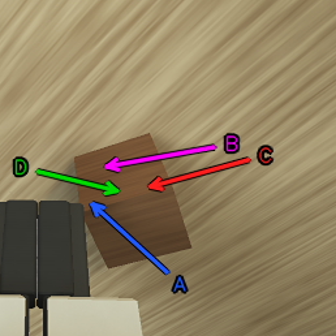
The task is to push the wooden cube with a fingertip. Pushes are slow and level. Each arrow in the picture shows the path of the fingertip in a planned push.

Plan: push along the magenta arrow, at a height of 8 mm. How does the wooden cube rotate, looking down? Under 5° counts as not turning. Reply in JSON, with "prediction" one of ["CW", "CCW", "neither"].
{"prediction": "CCW"}
